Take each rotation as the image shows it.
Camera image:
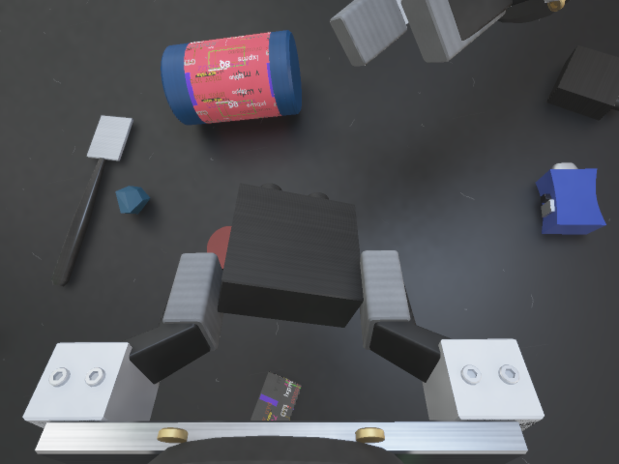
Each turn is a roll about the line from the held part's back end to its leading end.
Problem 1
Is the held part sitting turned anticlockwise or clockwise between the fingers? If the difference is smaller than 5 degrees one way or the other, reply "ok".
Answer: clockwise
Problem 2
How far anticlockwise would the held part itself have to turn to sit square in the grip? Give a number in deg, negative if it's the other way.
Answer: 16.1
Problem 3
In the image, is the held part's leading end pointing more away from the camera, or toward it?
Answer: away
